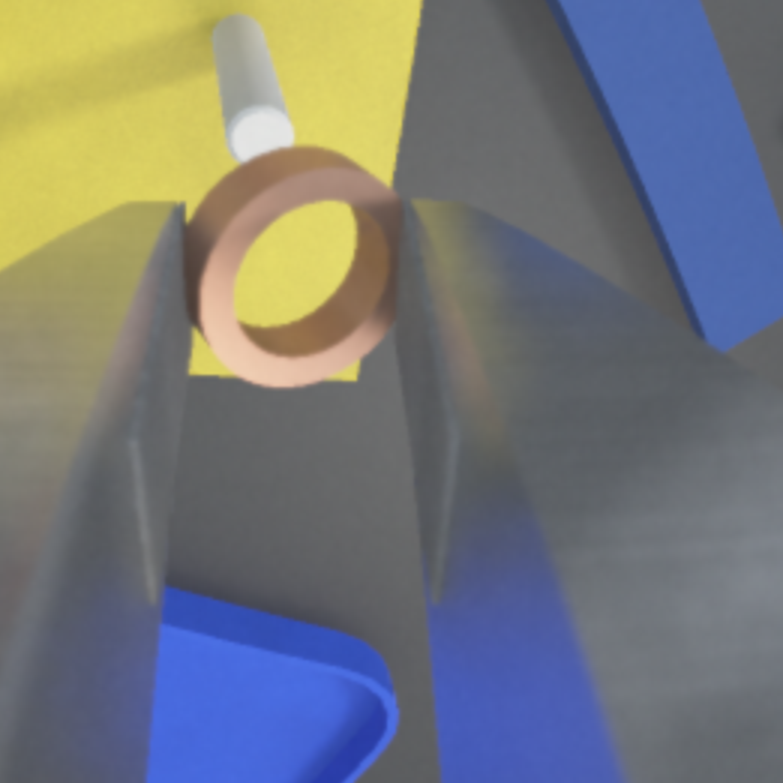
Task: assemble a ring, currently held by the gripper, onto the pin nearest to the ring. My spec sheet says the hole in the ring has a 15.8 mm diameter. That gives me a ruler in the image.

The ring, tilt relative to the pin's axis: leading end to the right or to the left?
Left
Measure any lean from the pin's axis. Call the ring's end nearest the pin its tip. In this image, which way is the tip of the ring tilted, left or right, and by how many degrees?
Left, 19.4 degrees
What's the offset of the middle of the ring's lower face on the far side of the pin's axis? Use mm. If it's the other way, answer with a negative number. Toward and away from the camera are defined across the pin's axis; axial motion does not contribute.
-0.1
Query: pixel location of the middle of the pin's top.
(260, 139)
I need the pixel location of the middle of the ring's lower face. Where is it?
(283, 253)
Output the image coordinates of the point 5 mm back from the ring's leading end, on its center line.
(307, 276)
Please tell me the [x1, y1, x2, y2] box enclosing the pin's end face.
[232, 113, 288, 165]
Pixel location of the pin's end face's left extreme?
(232, 145)
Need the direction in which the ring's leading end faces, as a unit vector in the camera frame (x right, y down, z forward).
[-0.42, -0.44, 0.79]
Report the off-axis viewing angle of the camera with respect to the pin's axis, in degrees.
22.3°
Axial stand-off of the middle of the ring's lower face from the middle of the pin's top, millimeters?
29.2 mm
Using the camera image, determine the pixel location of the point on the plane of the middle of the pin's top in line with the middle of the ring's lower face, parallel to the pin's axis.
(258, 139)
